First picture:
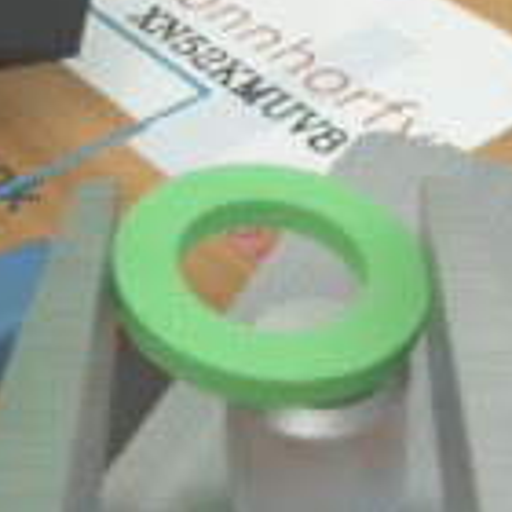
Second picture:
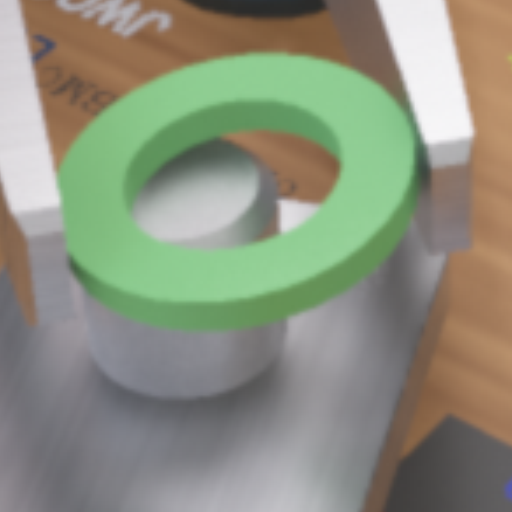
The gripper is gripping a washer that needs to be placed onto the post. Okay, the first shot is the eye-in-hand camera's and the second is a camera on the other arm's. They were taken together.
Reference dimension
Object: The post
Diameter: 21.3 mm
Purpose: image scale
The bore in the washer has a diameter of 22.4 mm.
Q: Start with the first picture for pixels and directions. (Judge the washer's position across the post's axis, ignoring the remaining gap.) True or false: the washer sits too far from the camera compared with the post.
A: True

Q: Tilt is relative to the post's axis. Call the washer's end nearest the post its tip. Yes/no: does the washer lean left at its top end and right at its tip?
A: no

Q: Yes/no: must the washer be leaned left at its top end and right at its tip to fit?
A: yes

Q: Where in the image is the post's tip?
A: (317, 351)

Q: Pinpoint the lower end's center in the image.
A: (267, 289)

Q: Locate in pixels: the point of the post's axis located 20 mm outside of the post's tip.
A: (319, 210)

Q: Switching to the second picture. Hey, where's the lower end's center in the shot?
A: (240, 203)

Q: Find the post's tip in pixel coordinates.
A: (174, 184)

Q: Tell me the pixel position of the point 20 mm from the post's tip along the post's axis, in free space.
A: (159, 29)

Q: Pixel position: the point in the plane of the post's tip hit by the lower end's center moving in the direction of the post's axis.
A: (241, 221)

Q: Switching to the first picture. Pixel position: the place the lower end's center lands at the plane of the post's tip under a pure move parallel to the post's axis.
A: (267, 305)
